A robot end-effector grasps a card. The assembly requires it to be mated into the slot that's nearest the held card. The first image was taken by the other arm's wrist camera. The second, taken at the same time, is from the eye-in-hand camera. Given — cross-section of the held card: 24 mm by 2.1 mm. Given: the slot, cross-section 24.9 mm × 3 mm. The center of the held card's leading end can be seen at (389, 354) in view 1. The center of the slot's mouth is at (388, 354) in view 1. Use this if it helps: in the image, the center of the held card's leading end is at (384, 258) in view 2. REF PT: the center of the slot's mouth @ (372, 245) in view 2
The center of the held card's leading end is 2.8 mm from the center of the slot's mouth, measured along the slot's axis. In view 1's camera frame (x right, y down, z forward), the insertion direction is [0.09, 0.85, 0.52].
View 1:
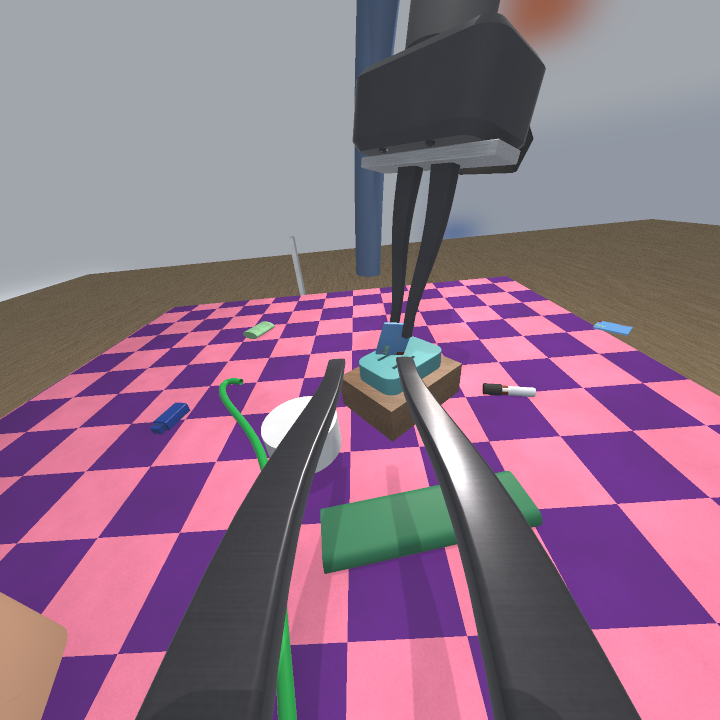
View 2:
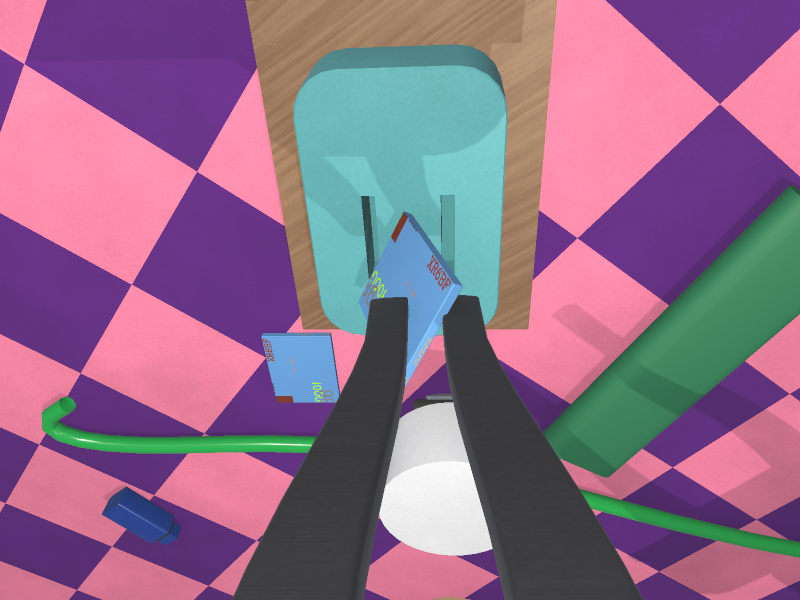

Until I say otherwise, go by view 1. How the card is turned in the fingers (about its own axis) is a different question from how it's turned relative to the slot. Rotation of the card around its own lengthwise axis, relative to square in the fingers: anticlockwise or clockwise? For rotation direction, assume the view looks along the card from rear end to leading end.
Clockwise
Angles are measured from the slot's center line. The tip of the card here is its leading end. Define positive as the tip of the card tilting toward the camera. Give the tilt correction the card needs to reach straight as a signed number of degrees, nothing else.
13
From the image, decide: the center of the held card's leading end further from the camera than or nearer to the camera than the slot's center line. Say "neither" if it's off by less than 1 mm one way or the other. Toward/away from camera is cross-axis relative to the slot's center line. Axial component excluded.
Nearer
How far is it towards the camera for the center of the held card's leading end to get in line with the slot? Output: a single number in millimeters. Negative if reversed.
-3.3
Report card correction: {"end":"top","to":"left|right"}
{"end":"top","to":"left"}
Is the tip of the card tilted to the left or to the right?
The tip is tilted to the left.
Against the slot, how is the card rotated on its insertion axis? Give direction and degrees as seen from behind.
Clockwise 30°
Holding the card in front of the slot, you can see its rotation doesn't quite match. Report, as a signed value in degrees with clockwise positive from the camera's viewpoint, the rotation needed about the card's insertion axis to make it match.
-30 degrees
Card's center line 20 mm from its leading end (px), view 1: (395, 335)
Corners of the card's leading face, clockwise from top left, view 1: (375, 353), (402, 353), (403, 355), (375, 354)
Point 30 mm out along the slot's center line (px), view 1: (387, 322)
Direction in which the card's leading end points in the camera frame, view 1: [-0.16, 0.70, 0.70]
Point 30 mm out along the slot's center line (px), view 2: (357, 327)
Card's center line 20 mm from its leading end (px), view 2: (409, 305)
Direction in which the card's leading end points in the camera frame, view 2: [-0.28, -0.52, 0.81]
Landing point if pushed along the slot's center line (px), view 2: (385, 252)
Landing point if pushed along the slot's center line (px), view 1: (389, 356)
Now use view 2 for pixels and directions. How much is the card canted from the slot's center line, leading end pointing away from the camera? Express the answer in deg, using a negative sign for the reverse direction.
7
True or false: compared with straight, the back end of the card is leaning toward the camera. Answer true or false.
true
